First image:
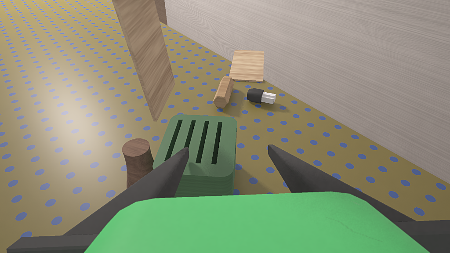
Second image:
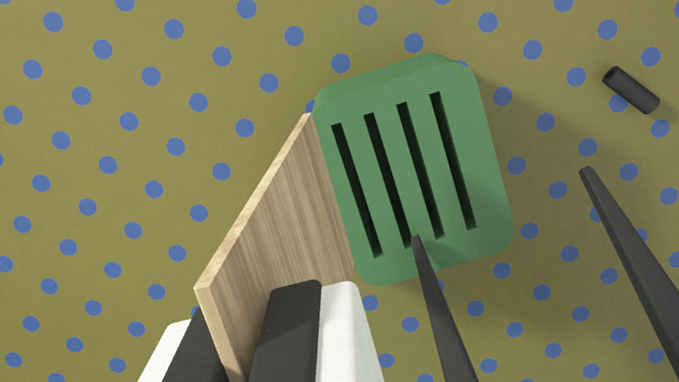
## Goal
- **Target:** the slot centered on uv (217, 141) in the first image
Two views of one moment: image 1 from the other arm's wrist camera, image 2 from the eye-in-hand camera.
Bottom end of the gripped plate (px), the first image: [165, 101]
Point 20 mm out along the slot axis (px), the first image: [217, 119]
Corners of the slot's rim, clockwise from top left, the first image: [218, 121], [222, 121], [216, 164], [211, 164]
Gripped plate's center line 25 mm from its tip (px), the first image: [156, 70]
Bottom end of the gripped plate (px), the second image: [329, 191]
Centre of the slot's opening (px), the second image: [453, 162]
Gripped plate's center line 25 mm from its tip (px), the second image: [319, 225]
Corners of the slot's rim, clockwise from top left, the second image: [428, 94], [439, 90], [477, 227], [467, 230]
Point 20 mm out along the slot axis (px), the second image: [465, 178]
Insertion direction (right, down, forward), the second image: [0.00, -0.28, 0.96]
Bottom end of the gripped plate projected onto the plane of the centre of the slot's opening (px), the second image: [331, 168]
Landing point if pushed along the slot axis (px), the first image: [169, 129]

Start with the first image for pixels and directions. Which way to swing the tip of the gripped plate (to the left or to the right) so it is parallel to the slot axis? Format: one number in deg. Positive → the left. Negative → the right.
+6.4

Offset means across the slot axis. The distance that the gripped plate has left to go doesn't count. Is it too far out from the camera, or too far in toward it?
Too far out from the camera, 19 mm.

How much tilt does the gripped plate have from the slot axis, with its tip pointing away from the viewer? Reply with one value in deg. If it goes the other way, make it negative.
+0.7

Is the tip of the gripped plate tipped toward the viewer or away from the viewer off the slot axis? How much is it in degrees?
0.7 degrees away

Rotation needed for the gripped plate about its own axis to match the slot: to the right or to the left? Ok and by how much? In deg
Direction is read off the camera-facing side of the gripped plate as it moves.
2.9 degrees right
